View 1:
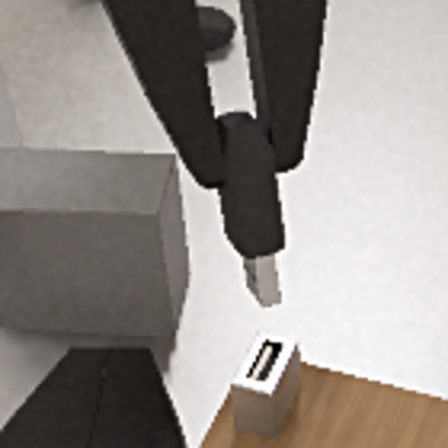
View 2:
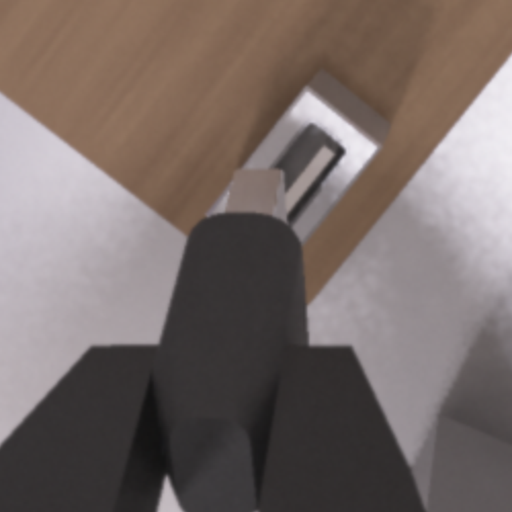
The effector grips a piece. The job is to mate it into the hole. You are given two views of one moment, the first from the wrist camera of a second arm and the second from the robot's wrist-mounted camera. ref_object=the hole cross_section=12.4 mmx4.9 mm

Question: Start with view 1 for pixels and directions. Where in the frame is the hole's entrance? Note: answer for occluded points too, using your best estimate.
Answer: (265, 360)
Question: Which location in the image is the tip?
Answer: (264, 295)
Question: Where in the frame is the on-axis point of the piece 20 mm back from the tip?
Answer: (250, 205)
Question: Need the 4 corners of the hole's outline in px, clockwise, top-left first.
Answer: (265, 338), (285, 344), (265, 383), (244, 377)
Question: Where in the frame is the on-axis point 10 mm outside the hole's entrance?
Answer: (263, 328)
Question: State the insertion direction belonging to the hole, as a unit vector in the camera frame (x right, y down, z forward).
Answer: [0.02, 0.66, 0.75]
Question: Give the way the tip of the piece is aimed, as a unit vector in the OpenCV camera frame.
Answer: [0.13, 0.85, 0.51]
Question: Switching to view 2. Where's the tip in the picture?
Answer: (263, 224)
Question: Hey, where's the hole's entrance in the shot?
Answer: (293, 181)
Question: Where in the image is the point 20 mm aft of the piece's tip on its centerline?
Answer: (239, 344)
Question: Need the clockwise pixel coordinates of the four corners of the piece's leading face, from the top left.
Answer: (234, 167), (283, 168), (291, 279), (244, 278)
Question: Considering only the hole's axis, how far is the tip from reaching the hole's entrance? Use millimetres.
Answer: 19 mm
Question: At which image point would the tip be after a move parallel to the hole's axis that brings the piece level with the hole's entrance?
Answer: (287, 188)
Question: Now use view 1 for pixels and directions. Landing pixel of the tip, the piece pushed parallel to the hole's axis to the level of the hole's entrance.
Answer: (267, 357)
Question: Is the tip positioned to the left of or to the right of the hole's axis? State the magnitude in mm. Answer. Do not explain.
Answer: 0 mm
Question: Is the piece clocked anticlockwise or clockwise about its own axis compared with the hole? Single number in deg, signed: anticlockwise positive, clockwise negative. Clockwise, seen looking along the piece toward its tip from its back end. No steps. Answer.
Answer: 39
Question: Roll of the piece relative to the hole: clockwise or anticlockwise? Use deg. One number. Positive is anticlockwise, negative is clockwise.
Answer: 39
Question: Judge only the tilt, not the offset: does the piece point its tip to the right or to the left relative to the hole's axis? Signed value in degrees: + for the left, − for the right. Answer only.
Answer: -6
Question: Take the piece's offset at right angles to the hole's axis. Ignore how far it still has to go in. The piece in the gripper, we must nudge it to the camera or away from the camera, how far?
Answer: To the camera, 1 mm.
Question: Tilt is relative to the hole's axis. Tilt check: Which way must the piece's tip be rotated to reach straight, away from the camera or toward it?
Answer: The tip must be rotated 18° away from the camera.
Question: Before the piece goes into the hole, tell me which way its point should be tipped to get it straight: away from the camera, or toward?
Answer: Away
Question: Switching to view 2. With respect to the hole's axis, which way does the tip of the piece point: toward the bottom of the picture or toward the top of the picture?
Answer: up
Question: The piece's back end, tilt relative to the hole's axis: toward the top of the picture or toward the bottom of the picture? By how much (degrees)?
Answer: down, 19 degrees
